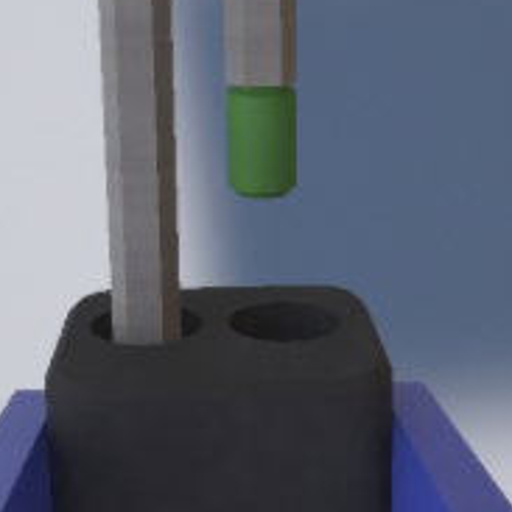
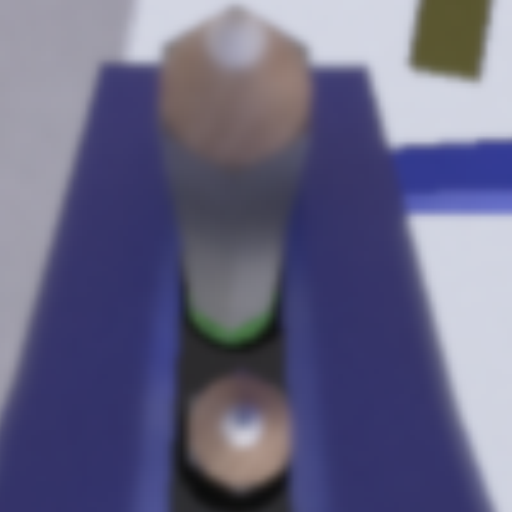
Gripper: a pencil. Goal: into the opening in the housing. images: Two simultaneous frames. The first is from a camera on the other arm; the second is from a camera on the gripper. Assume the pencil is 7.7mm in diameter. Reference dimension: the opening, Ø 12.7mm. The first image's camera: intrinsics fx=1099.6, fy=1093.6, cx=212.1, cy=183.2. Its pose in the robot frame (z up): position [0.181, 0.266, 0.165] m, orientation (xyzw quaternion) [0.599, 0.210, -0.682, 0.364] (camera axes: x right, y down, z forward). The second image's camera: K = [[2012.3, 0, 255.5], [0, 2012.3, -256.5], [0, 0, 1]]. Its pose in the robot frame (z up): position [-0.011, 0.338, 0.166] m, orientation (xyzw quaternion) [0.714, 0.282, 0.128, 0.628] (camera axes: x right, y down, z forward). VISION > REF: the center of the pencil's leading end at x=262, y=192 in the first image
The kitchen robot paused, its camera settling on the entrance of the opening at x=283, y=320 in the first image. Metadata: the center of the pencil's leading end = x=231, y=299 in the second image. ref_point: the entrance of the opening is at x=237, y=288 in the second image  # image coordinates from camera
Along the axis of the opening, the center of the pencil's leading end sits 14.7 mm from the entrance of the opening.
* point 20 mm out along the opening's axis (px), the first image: x=282, y=146
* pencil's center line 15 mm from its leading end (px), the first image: x=260, y=56
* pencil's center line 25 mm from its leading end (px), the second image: x=231, y=272
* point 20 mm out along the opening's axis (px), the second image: x=238, y=268
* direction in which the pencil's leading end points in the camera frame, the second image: [-0.01, 0.35, 0.94]
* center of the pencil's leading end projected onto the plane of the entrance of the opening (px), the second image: x=230, y=311
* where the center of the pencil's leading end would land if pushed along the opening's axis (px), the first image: x=263, y=319
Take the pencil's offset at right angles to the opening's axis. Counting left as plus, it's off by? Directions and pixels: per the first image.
2 mm
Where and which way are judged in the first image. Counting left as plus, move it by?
-2 mm
